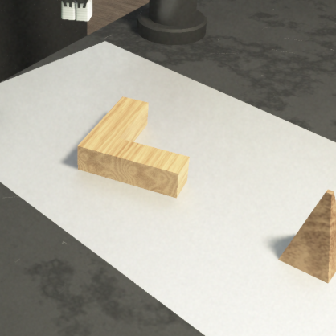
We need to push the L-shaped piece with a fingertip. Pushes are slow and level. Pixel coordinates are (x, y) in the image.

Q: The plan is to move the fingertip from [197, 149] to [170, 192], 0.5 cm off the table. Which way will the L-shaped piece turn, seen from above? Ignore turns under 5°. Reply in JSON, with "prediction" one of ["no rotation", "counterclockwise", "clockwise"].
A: {"prediction": "clockwise"}
